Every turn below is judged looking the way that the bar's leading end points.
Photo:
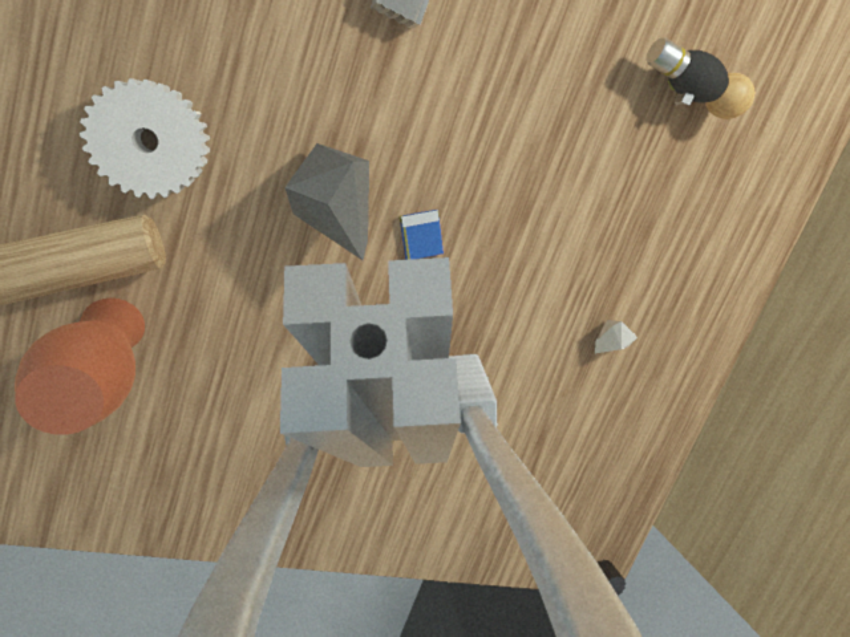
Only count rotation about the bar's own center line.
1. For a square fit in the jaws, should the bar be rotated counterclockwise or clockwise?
Counterclockwise
